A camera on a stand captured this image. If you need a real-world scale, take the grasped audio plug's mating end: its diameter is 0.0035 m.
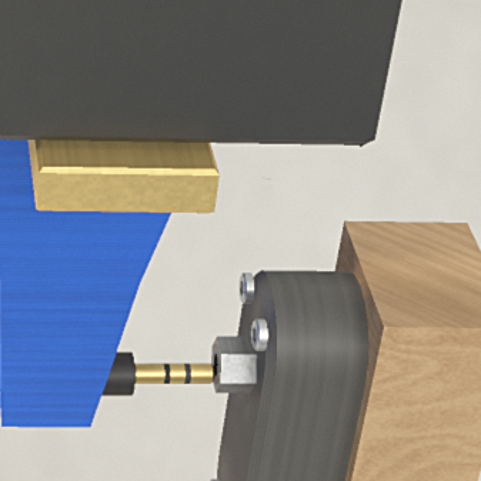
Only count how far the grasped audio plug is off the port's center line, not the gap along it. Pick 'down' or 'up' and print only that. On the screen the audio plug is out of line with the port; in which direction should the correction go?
up
